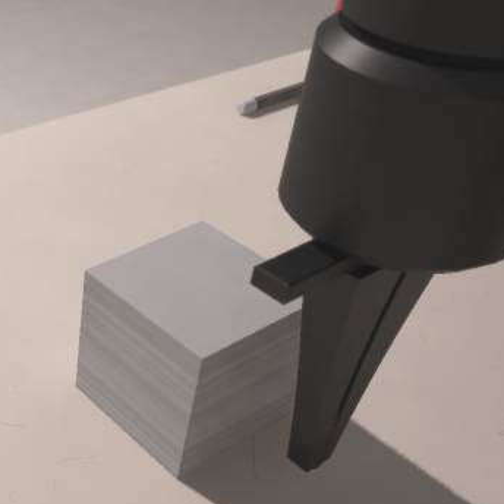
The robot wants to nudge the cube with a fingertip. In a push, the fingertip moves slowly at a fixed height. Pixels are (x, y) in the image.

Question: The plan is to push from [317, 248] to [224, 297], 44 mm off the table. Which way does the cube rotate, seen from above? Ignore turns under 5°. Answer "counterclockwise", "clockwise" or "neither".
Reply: neither
